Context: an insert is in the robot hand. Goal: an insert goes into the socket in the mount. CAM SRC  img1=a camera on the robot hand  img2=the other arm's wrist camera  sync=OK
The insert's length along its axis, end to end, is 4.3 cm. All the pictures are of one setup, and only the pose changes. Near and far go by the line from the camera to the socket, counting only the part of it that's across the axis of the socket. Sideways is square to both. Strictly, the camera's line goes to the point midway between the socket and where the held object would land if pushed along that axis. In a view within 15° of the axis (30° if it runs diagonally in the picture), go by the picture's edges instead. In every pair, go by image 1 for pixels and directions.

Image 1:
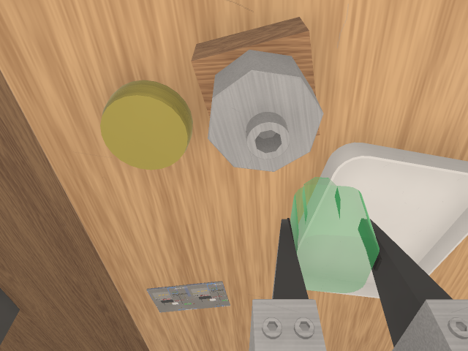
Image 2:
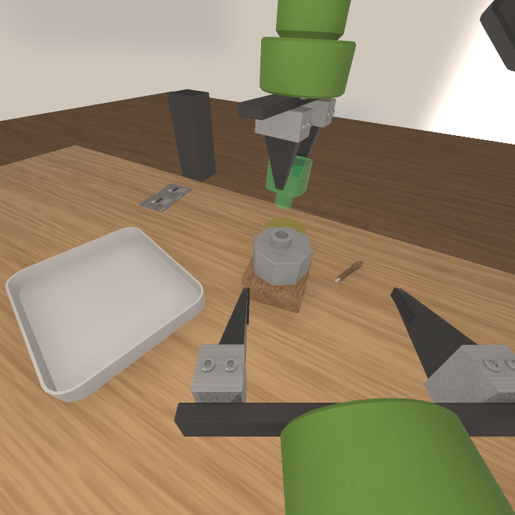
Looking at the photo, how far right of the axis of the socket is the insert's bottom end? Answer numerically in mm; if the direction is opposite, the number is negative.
19.9
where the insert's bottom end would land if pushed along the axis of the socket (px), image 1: (301, 134)
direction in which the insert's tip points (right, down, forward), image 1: [0.09, -0.62, 0.78]
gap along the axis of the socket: 49.7 mm

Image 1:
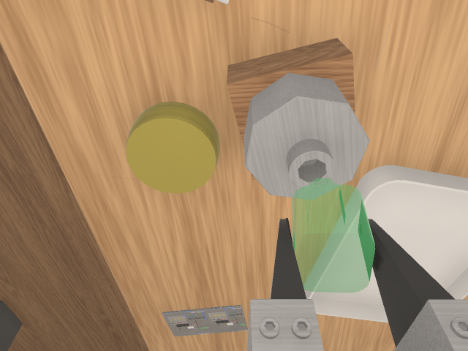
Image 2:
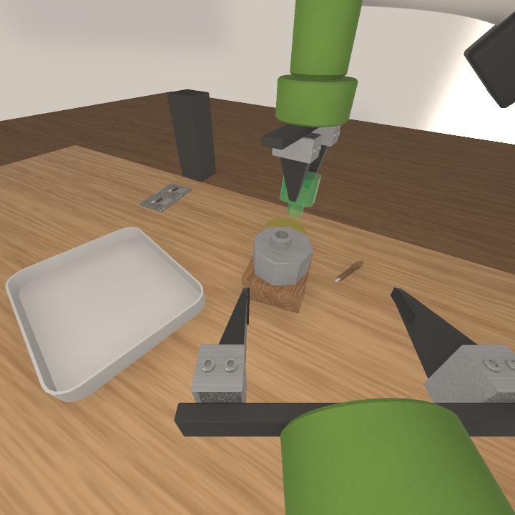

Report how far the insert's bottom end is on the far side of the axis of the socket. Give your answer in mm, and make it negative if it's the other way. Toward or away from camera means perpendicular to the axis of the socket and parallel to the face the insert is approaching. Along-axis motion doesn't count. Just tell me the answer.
-10.2
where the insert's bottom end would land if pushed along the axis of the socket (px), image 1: (310, 155)
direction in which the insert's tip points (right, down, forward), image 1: [0.13, -0.60, 0.79]
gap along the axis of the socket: 30.0 mm

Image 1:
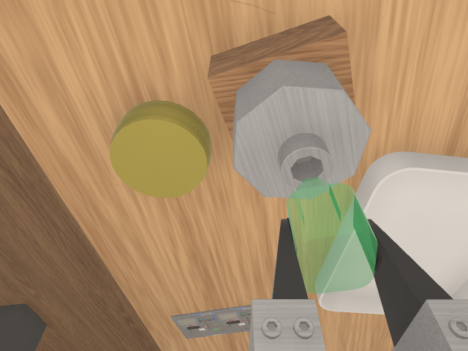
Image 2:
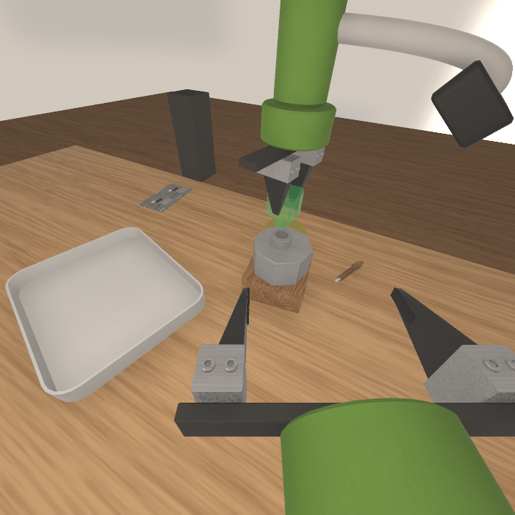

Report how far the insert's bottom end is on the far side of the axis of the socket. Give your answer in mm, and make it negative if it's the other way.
2.0
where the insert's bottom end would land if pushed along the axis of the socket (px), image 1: (307, 172)
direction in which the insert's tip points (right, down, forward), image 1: [-0.01, -0.61, 0.79]
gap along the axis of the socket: 13.2 mm

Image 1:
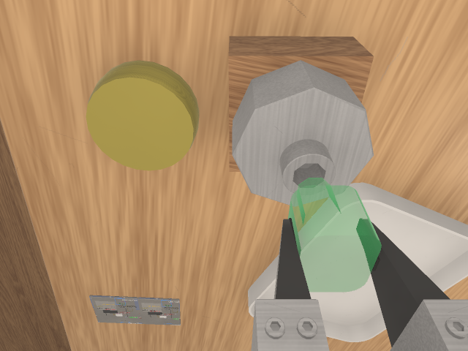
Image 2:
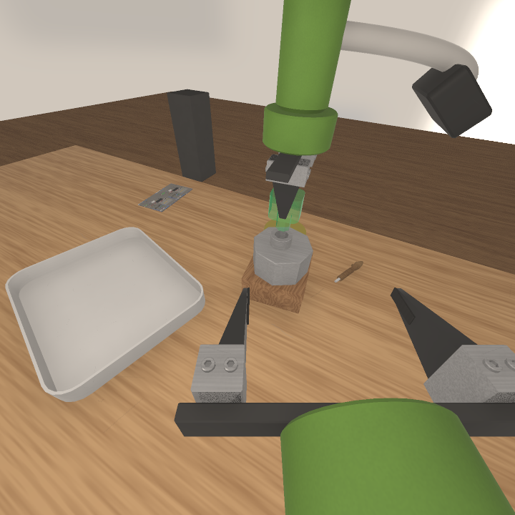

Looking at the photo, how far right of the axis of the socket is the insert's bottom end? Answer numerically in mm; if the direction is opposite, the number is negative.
0.0

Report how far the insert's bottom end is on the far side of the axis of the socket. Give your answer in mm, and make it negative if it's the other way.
0.0
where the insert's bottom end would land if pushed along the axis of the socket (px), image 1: (309, 176)
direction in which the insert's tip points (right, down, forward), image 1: [0.00, -0.62, 0.79]
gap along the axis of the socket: 10.2 mm

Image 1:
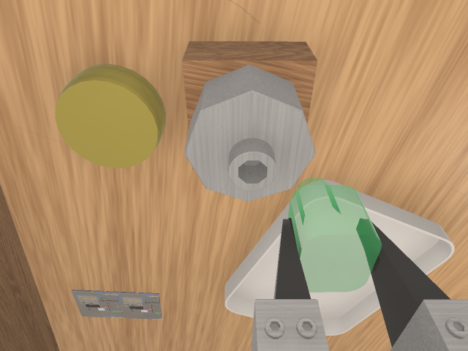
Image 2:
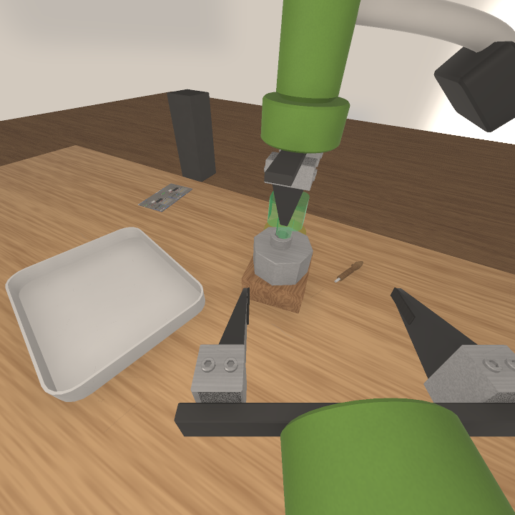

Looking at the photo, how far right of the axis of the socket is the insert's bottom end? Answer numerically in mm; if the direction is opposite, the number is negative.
27.2
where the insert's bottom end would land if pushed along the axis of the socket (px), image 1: (304, 163)
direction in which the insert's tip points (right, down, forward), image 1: [-0.01, -0.61, 0.80]
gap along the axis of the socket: 21.3 mm

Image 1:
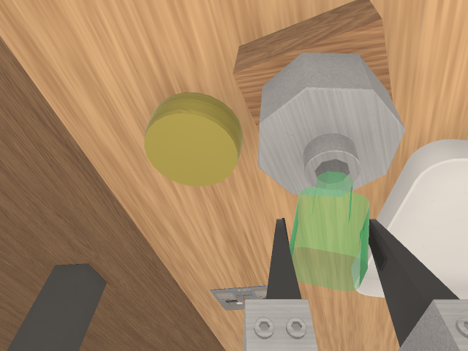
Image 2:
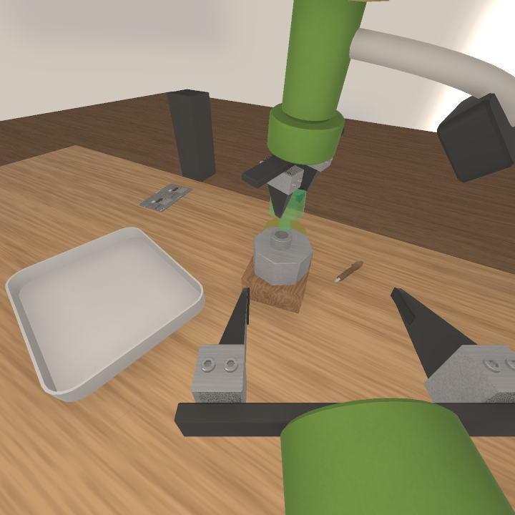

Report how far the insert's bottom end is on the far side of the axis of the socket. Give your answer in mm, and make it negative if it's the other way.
-2.7
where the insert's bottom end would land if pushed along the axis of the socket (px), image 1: (332, 167)
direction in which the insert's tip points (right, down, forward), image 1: [0.27, -0.77, 0.58]
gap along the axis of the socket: 9.5 mm
